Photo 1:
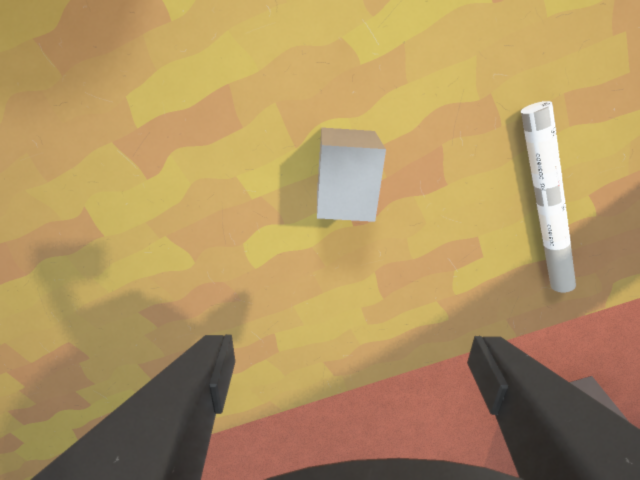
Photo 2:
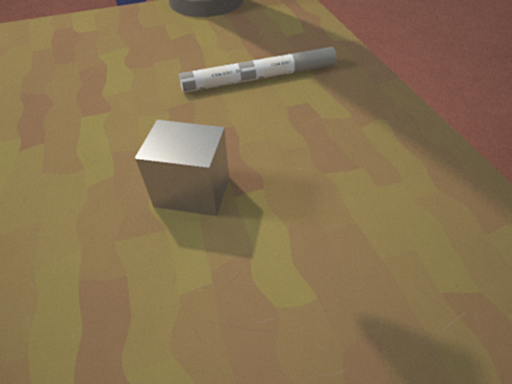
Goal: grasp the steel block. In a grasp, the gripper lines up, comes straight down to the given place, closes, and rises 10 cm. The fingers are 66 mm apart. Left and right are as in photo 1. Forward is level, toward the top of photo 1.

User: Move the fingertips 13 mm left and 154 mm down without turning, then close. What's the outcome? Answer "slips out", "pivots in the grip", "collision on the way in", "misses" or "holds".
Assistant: collision on the way in

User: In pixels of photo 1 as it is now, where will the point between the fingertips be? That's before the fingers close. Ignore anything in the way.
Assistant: [312, 172]

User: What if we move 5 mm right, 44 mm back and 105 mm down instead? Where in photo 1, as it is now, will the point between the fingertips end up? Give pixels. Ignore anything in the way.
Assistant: [342, 271]

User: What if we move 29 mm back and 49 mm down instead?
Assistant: [340, 314]

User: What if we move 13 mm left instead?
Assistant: [307, 348]

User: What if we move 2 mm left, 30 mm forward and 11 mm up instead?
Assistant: [351, 282]

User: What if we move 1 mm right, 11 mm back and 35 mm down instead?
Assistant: [345, 302]

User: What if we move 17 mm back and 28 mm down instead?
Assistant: [344, 325]

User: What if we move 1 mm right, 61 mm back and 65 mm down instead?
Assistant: [338, 343]

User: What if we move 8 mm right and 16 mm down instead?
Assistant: [374, 311]
